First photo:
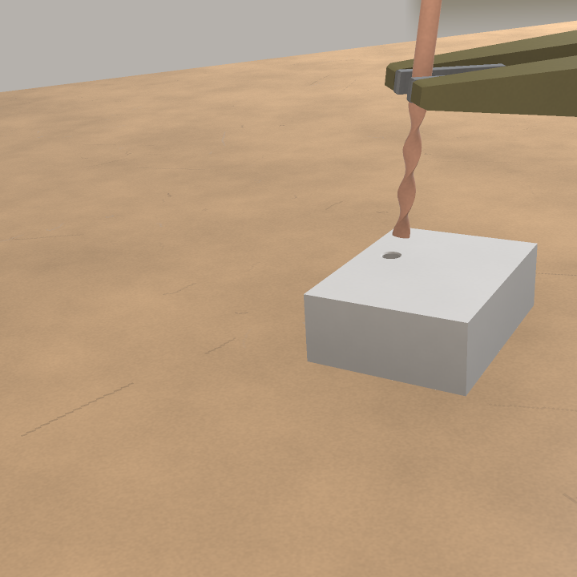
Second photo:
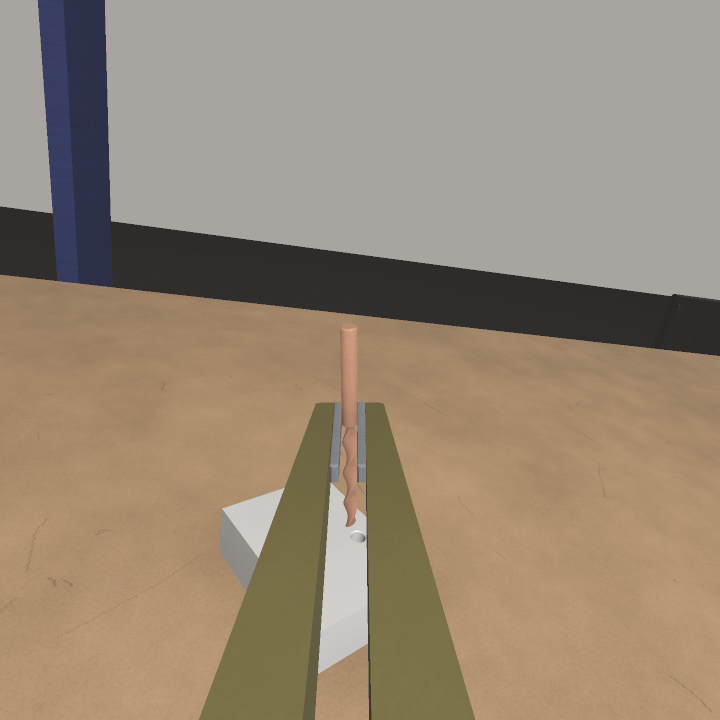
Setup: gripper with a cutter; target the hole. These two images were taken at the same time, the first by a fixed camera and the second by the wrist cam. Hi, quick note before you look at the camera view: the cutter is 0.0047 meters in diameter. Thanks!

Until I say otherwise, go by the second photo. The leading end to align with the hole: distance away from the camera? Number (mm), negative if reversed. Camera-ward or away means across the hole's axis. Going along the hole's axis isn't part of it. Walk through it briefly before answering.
The second photo: leading end at (350,522), hole at (358,536)
The first photo: leading end at (400,236), hole at (391,255)
Let g be the gap along the axis, d the offset away from the second photo's camera, and s the offset to the right in the second photo
s ≈ -3.2 mm
In the second photo it looks 3.6 mm out along the axis: 0.75 g + 0.66 d + 0.01 s = 3.6
In the first photo it looks 5.0 mm out along the axis: 0.94 g - 0.12 d + 0.33 s = 5.0
Solving: g = 6.2 mm, d = -1.6 mm
=> 1.6
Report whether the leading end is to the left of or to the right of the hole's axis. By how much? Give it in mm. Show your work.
Leading end at (350,522), hole at (358,536)
Gap along the axis ≈ 6.2 mm
Pushed straight in, it lands at (347,537)
Its miss has a component of 9.8 px to the left
Scale that way ≈ 3.04 px/mm
Offset = 9.8 / 3.04 = 3.2 mm
=> Left, 3.2 mm
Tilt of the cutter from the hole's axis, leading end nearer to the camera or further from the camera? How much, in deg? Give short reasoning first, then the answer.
If it were straight, the cutter would be seen about 50° from end-on
It's seen about 46° from end-on
Its tail end leans 50 - 46 = 4° nearer to the camera, so its leading end points further from the camera
=> Further, 4°
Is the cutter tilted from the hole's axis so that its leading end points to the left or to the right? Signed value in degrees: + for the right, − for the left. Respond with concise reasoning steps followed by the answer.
Leading end at (350,522)
50 mm back along its center line: (349,388)
If it were straight, that would be at (377,386)
The difference has a component of 26.6 px to the left
At about 3.52 px/mm, that's 26.6 / 3.52 = 7.6 mm
Its tail end leans asin(7.6 / 50) = 9° that way, so its leading end points to the right
=> 9
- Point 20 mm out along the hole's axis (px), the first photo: (390,183)
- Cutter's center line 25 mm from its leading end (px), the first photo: (412,145)
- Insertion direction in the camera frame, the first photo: [0.06, 0.92, 0.38]
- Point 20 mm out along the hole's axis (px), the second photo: (368,487)
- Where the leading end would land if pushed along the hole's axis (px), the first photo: (401,258)
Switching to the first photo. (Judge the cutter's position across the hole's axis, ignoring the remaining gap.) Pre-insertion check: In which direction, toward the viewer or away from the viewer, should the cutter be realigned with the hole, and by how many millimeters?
Away from the viewer, 2.5 mm
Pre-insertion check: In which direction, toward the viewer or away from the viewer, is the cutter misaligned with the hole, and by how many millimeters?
Toward the viewer, 2.5 mm
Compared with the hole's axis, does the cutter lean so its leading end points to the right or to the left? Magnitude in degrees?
Left, 7°
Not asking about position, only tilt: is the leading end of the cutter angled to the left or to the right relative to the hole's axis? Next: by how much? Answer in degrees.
Left, 7°
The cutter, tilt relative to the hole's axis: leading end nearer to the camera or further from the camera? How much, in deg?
Further, 7°
